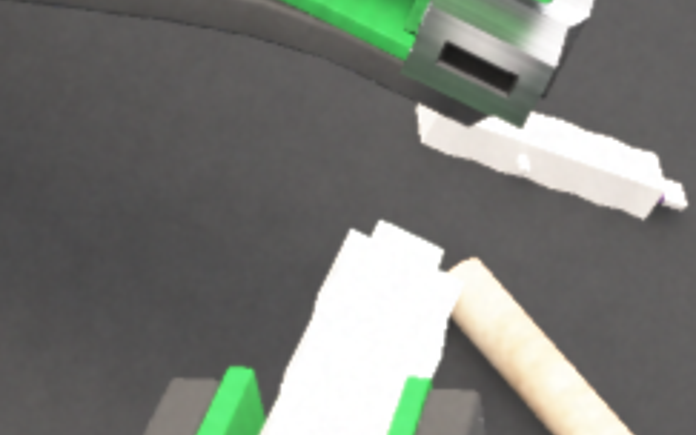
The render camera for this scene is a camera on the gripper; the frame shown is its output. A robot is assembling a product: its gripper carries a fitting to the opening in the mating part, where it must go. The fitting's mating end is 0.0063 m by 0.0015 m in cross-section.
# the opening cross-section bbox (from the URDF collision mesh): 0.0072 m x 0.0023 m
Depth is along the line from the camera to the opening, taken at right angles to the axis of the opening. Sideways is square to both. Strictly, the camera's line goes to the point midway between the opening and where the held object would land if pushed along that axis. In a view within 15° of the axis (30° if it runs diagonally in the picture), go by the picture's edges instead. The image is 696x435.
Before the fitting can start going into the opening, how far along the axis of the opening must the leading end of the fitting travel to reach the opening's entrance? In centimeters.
1.8 cm
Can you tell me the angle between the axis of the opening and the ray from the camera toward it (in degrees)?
31 deg
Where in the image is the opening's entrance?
x=477, y=69
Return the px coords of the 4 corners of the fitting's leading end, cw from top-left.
x=380, y=220, x=443, y=249, x=437, y=260, x=374, y=231
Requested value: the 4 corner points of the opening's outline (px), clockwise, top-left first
x=447, y=44, x=515, y=77, x=506, y=95, x=439, y=62
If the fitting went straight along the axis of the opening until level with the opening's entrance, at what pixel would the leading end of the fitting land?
x=446, y=140
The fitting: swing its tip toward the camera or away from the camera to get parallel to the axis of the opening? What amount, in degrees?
0 deg
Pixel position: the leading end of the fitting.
x=408, y=240
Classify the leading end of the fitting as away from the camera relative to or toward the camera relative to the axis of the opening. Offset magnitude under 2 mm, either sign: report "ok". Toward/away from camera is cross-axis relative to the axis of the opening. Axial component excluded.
Away
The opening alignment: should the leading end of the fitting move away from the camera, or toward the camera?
Toward
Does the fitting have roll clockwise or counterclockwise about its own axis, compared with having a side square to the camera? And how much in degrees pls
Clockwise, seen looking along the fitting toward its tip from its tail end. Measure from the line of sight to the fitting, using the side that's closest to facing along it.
Clockwise, 6 deg
